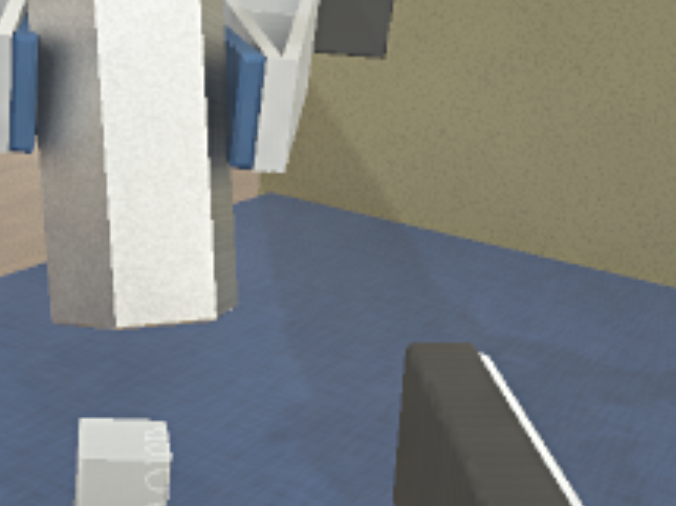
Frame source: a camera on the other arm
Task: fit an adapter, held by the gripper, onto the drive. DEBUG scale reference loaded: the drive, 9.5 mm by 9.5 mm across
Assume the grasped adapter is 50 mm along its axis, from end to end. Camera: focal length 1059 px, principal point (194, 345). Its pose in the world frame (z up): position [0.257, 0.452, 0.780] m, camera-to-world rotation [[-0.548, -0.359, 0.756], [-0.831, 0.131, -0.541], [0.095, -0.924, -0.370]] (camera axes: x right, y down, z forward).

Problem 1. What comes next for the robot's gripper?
Swing the adapter's back end 8.1 deg to the right and 13.3 deg toward the viewer, pivoting on its lower end. Twist it 20.0 deg anticlockwise, as seen from its back end. Move the adapter 1 mm to the left. Then push it straight on.
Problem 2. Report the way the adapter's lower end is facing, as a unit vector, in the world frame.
[-0.27, 0.00, -0.96]
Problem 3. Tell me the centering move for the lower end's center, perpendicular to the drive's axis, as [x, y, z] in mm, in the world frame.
[0.6, 1.2, 0.0]
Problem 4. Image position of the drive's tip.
(124, 439)
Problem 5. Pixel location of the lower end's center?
(147, 316)
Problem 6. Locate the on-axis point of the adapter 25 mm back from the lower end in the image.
(131, 62)
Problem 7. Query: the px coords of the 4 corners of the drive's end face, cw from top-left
(79, 417), (165, 421), (171, 462), (78, 458)
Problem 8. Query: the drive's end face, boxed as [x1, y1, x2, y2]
[78, 417, 171, 462]
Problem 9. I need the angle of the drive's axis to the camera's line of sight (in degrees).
62.9 deg
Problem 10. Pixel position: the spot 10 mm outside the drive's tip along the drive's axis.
(131, 352)
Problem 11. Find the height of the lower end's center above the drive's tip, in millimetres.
14 mm
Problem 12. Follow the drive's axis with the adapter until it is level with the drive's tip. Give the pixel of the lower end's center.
(136, 439)
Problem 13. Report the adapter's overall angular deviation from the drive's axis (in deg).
15.5 deg
